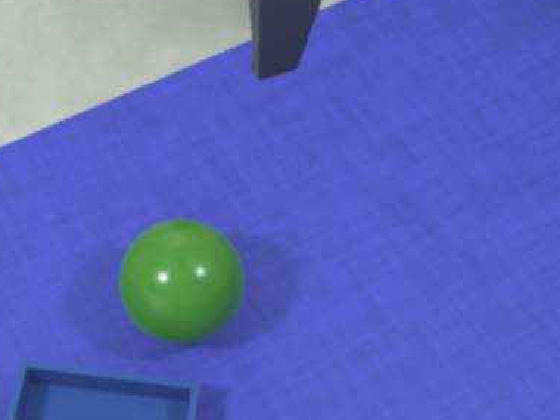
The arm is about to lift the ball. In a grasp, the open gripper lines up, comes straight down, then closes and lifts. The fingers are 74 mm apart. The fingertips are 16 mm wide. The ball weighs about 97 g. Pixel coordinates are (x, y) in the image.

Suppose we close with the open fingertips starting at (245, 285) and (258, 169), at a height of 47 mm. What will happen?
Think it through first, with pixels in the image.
Way in: a finger hits the ball at (231, 278).
Answer: A finger hits the ball on the way in.
